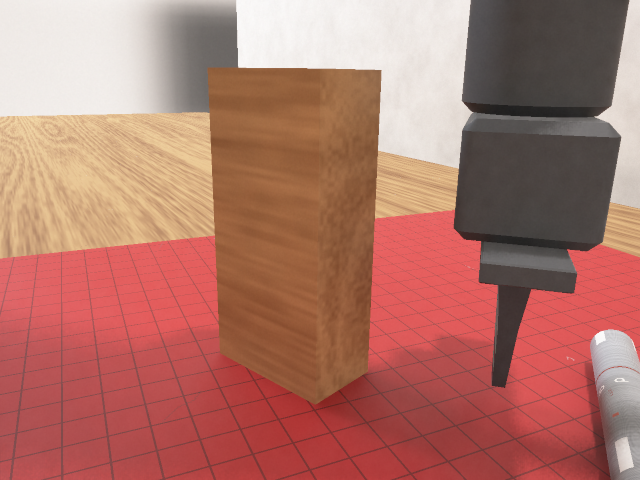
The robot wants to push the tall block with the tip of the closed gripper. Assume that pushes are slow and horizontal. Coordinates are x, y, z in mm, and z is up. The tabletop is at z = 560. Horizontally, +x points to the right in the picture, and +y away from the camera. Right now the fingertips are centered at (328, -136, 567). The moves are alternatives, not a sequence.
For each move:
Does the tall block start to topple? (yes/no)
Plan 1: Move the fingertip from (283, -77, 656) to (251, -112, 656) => yes
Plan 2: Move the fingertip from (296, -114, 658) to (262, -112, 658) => yes
